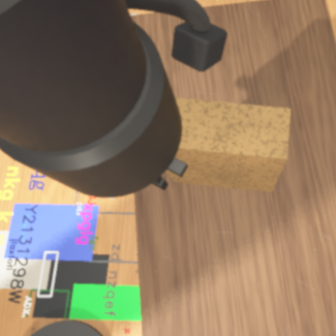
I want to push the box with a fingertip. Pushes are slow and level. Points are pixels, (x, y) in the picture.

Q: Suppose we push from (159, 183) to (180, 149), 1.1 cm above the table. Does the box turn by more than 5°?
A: Yes
